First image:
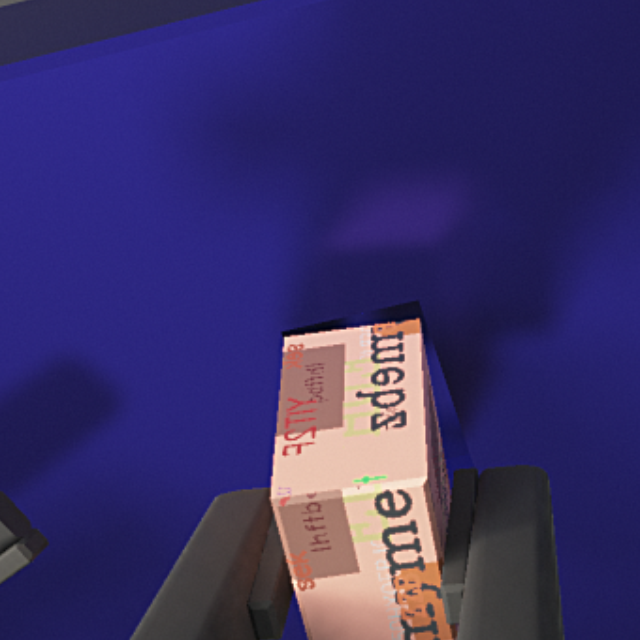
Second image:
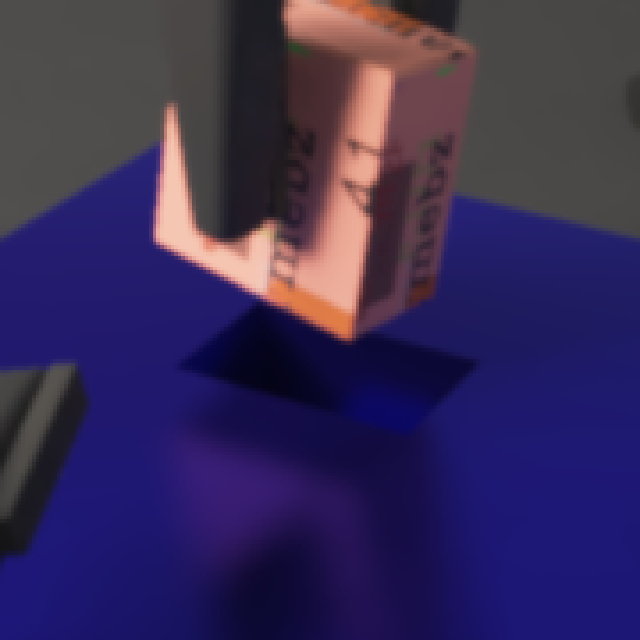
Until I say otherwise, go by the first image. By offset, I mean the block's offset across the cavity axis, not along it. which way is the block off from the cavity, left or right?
left

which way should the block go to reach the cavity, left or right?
right

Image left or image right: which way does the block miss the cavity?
Image left

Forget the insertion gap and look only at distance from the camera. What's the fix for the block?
Move it away from the camera.

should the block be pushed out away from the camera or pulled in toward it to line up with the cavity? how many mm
pushed out away from the camera, 4 mm

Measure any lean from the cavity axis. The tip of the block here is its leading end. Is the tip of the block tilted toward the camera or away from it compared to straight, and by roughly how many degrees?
Toward the camera, 4°

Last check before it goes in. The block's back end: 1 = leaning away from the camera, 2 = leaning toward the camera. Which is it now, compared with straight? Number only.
1

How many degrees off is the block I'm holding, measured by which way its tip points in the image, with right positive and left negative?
-8°

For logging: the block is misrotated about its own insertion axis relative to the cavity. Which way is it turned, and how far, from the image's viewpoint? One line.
clockwise 8 degrees
